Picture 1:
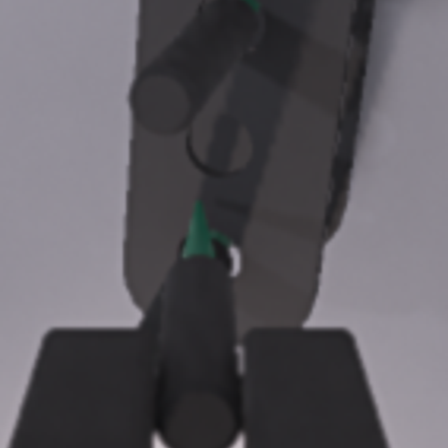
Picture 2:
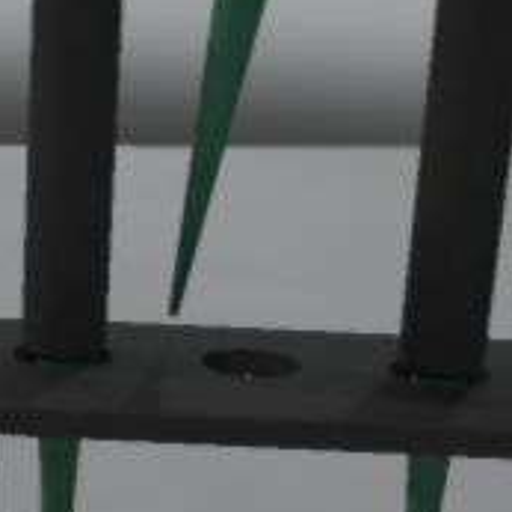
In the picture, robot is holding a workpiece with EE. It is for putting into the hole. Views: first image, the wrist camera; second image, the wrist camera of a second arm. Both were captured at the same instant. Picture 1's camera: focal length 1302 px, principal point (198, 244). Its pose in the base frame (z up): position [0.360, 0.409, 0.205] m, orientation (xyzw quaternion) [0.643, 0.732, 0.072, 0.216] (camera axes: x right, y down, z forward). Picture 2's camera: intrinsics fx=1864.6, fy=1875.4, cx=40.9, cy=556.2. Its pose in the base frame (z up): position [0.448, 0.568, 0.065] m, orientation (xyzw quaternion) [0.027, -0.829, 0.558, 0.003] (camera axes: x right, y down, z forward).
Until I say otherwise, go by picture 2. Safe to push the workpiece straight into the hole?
Not yet. Tilt the workpiece's tail end 8° left and 12° to the far side, pivoting on its leading end. Move the workpiece 9 mm right. Then guide it straight in.
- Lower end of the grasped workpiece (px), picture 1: (198, 203)
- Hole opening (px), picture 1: (218, 146)
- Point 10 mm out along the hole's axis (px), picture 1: (205, 166)
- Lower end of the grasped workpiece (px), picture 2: (173, 314)
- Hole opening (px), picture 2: (250, 363)
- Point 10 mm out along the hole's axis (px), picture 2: (258, 271)
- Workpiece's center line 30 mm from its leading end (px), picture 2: (230, 42)
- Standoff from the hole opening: 5 mm
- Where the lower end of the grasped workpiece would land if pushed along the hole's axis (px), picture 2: (170, 355)
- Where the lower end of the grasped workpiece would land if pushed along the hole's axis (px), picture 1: (204, 194)
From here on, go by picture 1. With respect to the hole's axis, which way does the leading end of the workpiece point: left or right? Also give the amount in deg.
Left, 13°
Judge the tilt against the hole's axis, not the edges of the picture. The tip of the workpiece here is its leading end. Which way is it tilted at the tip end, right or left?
left
